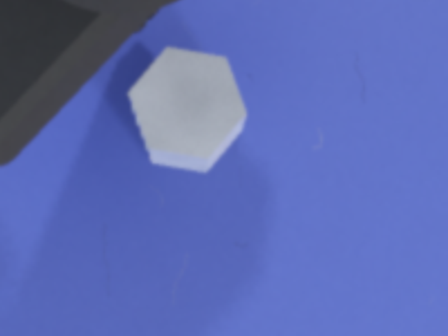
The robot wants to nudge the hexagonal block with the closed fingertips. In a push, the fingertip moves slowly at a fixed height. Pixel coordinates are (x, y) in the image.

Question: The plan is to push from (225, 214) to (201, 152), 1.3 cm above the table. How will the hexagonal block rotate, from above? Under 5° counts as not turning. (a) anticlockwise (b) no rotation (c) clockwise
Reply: b

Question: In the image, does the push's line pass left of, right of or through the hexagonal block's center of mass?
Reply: Through it

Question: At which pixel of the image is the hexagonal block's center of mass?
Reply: (187, 112)

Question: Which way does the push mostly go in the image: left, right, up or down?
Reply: up
